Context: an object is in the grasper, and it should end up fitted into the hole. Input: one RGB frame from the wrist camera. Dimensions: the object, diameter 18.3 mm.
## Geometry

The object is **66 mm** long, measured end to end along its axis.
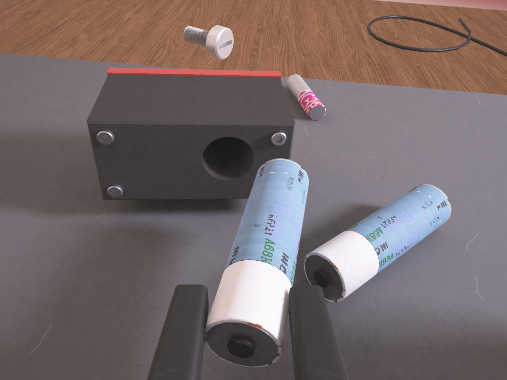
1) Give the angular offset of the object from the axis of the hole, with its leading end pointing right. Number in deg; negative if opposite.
+16
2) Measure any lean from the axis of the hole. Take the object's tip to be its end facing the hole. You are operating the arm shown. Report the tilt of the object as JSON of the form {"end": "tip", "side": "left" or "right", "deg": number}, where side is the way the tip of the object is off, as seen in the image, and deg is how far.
{"end": "tip", "side": "right", "deg": 16}
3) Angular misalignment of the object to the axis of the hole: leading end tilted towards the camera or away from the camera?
Away
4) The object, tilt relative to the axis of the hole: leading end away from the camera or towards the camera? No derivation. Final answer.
Away
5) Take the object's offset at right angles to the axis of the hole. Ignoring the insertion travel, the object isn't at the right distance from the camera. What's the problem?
It's too far from the camera.
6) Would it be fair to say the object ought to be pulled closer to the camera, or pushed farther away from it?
pulled
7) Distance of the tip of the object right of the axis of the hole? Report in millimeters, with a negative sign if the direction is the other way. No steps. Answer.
+17.9
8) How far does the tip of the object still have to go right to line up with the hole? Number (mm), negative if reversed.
-17.9
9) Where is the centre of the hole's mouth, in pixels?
[228, 159]
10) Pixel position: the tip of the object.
[282, 180]
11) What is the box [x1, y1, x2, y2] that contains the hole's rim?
[202, 137, 254, 180]
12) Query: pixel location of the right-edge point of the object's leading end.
[308, 180]
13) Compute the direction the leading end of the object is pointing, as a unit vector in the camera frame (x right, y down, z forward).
[0.19, -0.59, 0.78]
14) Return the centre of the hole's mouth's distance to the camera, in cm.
15.4 cm
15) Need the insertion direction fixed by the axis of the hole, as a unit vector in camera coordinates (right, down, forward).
[-0.09, -0.61, 0.79]
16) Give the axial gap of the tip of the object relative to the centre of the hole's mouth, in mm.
13.0
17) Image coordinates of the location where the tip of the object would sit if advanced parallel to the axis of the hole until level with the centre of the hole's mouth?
[277, 159]
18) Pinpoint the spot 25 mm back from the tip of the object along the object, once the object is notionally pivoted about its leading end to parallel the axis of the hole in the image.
[294, 229]
